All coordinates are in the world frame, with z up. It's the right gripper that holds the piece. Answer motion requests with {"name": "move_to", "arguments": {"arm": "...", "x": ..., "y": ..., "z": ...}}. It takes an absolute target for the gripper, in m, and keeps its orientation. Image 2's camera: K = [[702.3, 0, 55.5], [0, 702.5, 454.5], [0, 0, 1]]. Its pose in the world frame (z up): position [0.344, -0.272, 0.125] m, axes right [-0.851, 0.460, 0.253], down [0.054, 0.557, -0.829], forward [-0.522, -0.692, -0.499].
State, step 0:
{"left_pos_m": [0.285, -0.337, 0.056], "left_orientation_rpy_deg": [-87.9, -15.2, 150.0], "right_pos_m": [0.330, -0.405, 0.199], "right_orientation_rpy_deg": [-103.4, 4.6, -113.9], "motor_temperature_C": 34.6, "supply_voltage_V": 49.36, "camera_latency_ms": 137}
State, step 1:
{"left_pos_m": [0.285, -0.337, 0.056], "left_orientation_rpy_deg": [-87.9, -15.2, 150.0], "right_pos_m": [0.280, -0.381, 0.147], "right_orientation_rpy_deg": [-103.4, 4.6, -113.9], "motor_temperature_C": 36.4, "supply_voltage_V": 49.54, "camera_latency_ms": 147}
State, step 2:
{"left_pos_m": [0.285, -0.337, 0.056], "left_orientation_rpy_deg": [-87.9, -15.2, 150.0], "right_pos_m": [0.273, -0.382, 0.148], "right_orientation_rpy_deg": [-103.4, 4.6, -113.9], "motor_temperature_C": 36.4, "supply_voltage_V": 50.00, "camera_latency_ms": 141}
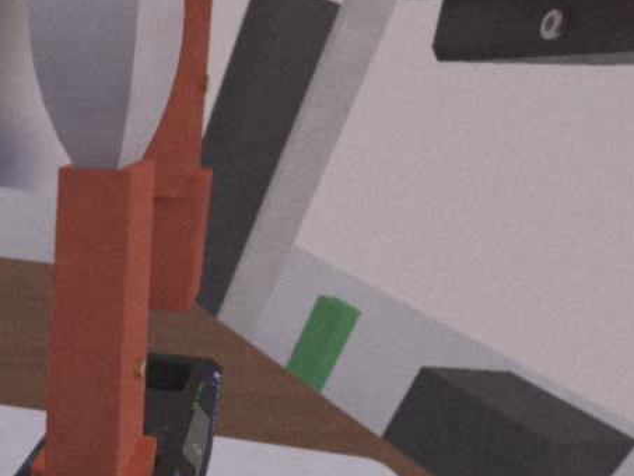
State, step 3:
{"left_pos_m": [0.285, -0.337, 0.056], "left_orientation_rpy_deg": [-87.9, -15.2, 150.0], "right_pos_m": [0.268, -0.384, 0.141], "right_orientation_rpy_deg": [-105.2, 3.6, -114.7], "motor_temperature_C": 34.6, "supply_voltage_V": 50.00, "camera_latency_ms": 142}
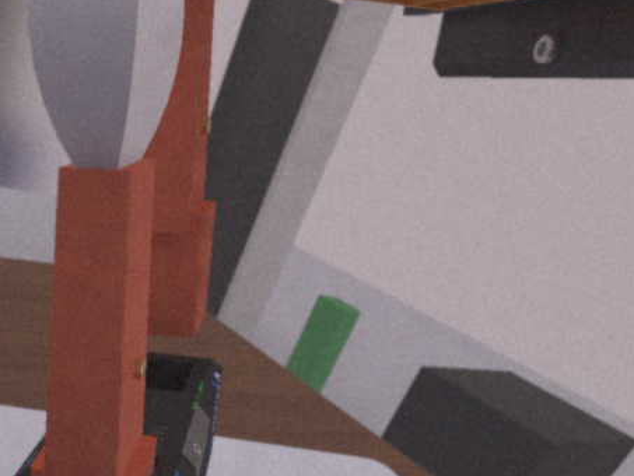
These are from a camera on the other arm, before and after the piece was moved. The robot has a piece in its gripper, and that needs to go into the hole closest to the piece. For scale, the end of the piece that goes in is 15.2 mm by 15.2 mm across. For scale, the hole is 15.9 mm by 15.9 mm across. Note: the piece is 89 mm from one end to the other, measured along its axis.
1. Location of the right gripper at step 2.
[0.273, -0.382, 0.148]
